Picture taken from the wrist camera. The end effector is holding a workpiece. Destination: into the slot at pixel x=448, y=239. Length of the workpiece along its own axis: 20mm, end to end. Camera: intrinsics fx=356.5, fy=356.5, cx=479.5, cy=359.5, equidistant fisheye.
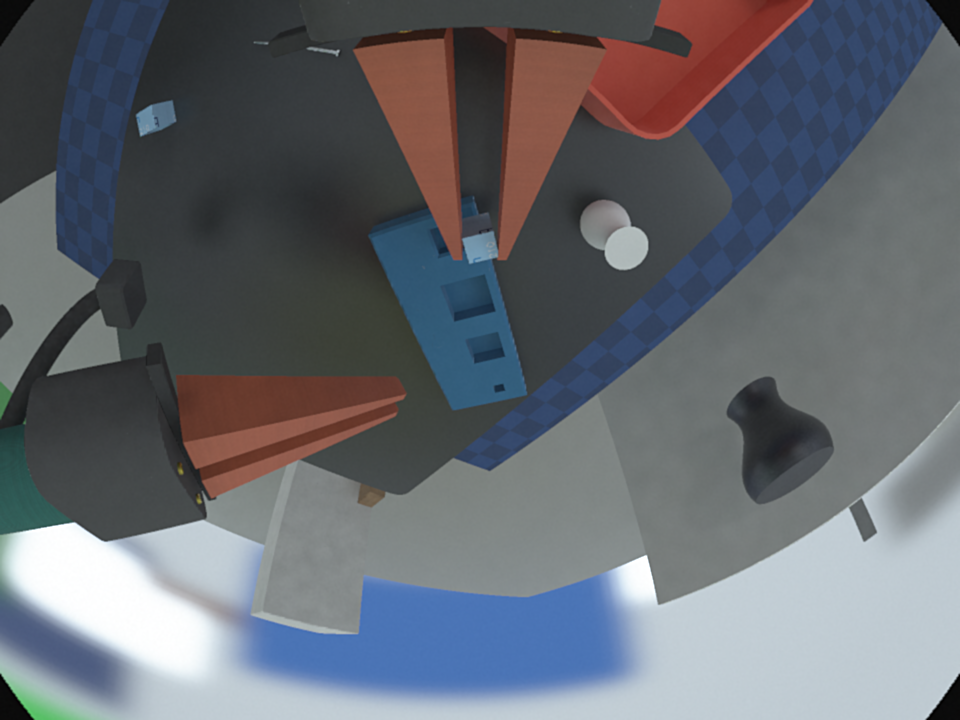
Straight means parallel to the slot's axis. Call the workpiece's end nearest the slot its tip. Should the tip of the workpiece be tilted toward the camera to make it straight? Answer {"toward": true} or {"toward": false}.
{"toward": false}
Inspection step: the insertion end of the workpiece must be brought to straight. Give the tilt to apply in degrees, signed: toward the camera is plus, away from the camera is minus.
-8.2°
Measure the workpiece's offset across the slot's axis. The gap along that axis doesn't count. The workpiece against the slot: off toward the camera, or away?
toward the camera
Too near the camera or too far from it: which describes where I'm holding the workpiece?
Too near the camera.
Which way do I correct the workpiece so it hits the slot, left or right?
left
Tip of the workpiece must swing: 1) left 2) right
2
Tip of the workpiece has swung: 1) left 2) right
1
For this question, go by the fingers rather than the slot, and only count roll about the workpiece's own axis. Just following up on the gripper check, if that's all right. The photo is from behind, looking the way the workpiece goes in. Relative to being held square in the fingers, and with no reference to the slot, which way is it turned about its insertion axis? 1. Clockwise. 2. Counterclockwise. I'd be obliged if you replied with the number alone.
2
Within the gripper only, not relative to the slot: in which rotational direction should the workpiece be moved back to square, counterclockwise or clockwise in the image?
Clockwise
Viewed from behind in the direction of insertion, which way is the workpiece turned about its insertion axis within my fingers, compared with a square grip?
Anticlockwise
